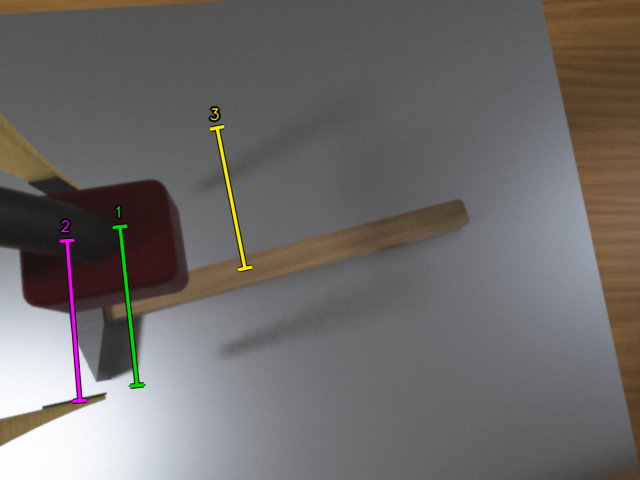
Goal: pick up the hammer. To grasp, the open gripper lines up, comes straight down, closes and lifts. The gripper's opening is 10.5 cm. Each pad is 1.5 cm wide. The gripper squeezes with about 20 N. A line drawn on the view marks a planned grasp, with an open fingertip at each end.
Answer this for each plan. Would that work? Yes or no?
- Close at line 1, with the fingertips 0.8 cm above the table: Yes
